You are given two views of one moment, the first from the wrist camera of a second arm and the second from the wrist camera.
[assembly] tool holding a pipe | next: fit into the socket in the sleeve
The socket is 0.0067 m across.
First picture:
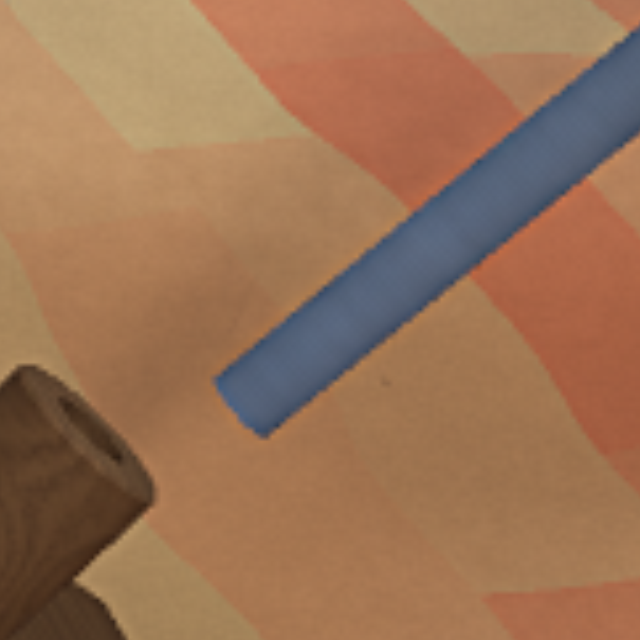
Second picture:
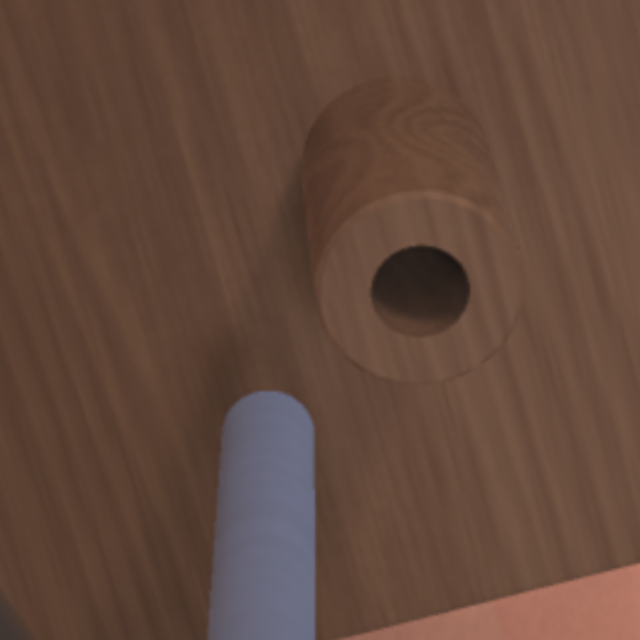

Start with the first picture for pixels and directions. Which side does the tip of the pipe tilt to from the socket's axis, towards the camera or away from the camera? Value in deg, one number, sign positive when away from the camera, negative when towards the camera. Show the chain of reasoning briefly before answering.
If it were straight, the pipe would be seen about 81° from end-on
It's seen about 79° from end-on
Its back end leans 81 - 79 = 2° towards the camera, so its tip points away from the camera
Answer: 2

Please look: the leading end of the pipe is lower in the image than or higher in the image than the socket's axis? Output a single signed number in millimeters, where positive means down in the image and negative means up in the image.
6.4

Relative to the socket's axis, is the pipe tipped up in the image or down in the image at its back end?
Down

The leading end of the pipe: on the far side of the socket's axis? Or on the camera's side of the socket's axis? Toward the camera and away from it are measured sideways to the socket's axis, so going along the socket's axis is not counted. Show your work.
The first picture: tip at (239, 408), socket at (91, 430)
The second picture: tip at (268, 434), socket at (420, 291)
Let g be the gap along the axis, d the offset away from the first picture's camera, and s the offset downward in the first picture
s ≈ 6.4 mm
In the first picture it looks 9.1 mm out along the axis: 0.98 g + 0.19 d = 9.1
In the second picture it looks 7.2 mm out along the axis: 0.43 g + 0.72 d - 0.55 s = 7.2
Solving: g = 7.2 mm, d = 10.6 mm
Answer: Far side

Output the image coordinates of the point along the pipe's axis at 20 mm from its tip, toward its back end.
(449, 236)

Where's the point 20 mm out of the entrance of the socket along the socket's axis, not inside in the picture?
(290, 239)

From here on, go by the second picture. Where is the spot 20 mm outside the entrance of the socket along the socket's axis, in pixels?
(447, 433)

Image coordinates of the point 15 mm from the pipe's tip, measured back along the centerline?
(264, 538)

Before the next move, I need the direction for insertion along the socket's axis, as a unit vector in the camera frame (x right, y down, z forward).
[-0.03, -0.25, 0.97]

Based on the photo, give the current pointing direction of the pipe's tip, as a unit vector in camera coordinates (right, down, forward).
[0.01, -0.18, 0.98]

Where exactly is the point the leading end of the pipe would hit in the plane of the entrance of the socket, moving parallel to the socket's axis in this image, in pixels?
(265, 382)

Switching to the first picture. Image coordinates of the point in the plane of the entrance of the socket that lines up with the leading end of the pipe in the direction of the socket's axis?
(170, 473)
